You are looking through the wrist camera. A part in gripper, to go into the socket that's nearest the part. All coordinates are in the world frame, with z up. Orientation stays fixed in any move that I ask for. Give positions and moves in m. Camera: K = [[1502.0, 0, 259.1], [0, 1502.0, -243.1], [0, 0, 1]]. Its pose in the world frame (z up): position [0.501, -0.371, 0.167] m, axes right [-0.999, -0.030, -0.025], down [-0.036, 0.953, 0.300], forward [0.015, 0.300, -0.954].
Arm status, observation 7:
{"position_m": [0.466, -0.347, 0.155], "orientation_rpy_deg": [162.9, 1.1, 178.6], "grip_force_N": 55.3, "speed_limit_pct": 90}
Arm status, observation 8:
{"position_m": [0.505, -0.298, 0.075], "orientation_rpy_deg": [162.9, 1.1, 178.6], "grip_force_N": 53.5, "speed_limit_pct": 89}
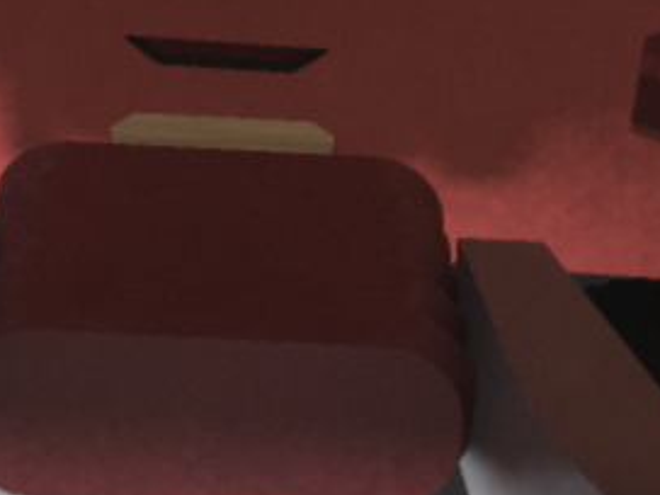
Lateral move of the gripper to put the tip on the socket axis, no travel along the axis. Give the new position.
[0.505, -0.300, 0.075]
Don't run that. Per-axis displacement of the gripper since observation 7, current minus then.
[0.039, 0.049, -0.080]
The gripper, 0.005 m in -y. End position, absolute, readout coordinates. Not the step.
[0.505, -0.303, 0.075]
